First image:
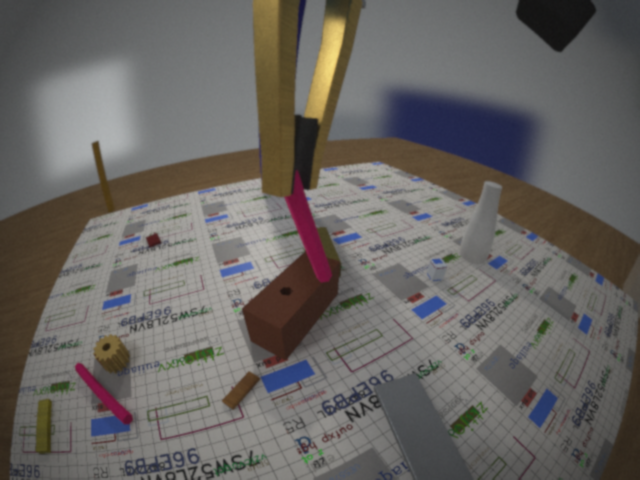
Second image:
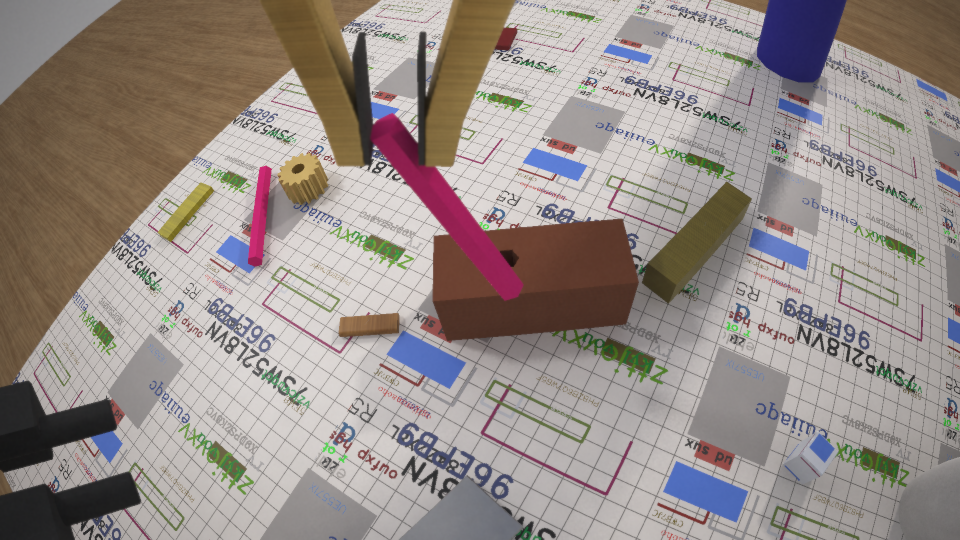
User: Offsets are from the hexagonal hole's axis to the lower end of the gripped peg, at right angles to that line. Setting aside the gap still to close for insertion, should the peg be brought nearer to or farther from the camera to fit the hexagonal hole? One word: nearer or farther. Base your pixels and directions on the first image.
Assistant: farther
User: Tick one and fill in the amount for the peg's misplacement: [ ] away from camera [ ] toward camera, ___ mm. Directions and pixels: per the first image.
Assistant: Toward camera, 18.8 mm
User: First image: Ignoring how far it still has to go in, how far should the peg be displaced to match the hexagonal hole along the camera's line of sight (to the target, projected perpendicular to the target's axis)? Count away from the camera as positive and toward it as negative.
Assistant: +18.8 mm
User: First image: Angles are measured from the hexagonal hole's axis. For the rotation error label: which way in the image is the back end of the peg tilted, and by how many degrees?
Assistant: Left, 14°
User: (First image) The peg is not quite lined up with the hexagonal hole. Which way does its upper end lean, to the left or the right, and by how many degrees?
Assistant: To the left, 14°
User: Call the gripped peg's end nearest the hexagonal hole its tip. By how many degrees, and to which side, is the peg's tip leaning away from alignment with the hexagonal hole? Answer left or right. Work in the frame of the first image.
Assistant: 14 degrees, right
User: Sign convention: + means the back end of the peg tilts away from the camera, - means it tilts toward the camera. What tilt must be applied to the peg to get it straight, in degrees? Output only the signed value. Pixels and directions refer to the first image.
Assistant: +15
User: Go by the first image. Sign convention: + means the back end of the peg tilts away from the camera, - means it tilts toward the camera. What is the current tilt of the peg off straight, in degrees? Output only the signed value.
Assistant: -15
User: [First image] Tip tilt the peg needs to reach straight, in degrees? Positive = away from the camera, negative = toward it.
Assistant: -15°
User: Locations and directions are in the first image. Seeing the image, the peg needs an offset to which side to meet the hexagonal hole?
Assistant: The left
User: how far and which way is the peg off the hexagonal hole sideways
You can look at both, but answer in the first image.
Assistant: 30.0 mm right
